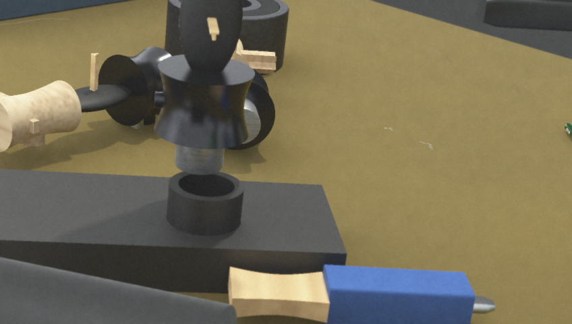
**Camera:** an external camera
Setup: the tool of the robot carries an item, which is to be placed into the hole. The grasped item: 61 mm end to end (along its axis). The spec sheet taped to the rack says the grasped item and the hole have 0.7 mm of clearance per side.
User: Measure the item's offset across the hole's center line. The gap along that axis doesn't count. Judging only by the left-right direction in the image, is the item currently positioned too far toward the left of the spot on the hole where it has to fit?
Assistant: Yes
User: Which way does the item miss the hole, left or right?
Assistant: left
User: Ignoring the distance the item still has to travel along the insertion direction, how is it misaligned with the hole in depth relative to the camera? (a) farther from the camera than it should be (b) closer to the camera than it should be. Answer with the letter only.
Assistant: a
